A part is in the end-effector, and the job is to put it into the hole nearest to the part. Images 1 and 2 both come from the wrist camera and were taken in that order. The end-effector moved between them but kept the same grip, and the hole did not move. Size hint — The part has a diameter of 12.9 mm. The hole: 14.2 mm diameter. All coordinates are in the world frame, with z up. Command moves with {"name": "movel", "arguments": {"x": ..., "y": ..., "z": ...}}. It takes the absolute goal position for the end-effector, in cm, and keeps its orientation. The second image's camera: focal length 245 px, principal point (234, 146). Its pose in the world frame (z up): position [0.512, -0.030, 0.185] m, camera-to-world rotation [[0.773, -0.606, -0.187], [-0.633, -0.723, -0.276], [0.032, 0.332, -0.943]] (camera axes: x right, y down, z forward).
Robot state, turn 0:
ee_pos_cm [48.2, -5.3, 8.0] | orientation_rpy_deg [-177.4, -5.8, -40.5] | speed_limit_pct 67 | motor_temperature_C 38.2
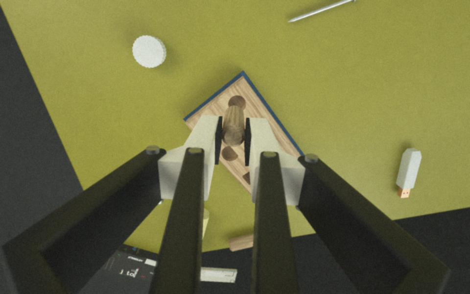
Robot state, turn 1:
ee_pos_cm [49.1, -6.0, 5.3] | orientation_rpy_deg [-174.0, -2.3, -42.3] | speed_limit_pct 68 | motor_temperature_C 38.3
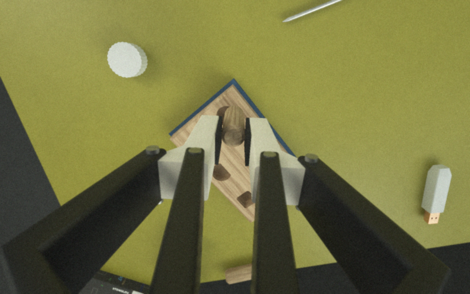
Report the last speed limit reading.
68%
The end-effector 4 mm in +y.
{"name": "movel", "arguments": {"x": 49.1, "y": -5.6, "z": 5.3}}
